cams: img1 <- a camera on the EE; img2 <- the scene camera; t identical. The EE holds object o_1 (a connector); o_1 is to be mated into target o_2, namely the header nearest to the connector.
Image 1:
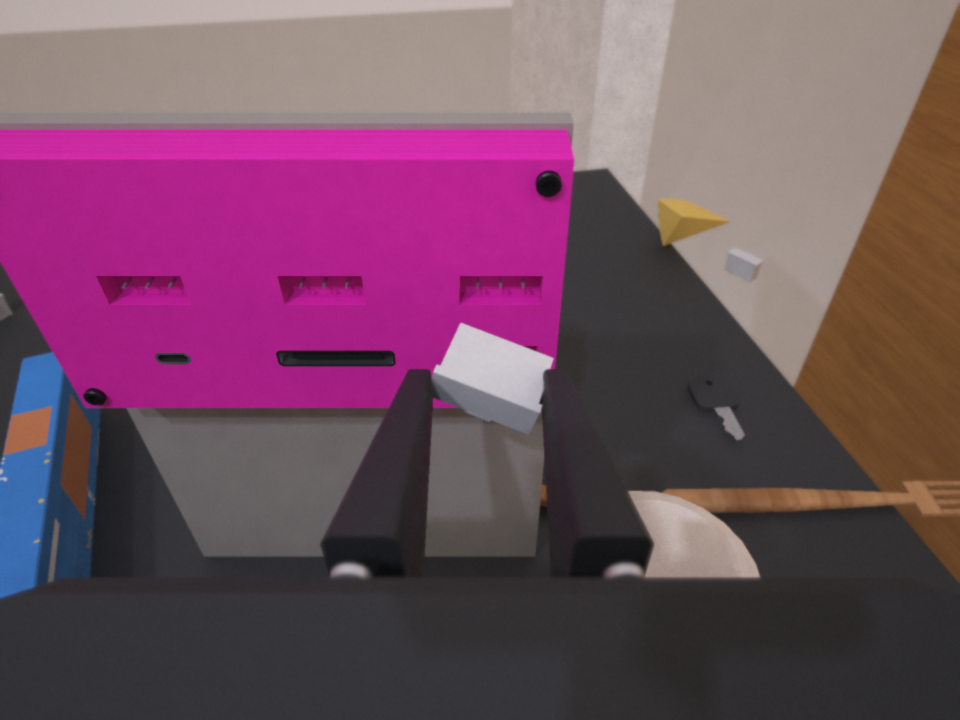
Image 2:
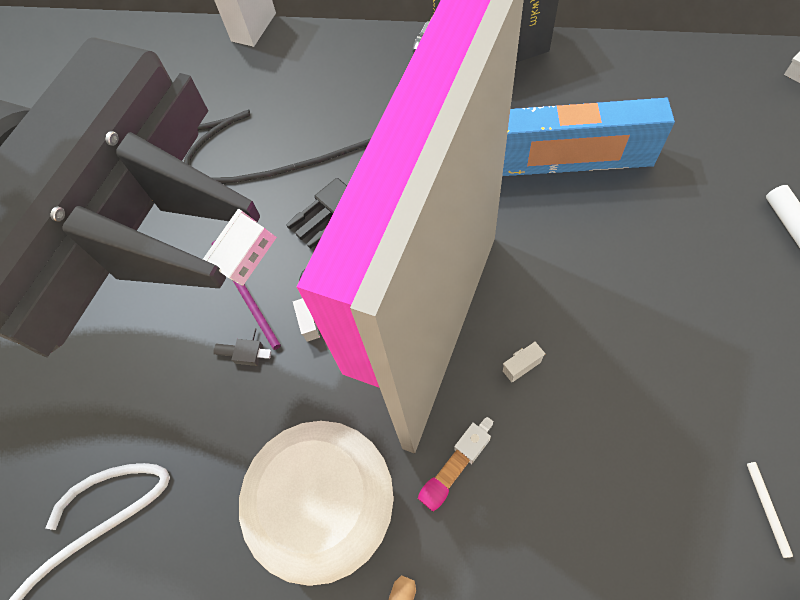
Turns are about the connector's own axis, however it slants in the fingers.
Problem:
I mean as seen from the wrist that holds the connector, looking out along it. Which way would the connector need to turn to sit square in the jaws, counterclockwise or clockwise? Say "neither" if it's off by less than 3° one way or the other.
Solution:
Counterclockwise

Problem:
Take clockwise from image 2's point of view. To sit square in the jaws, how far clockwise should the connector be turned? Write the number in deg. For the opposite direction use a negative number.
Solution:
11.6
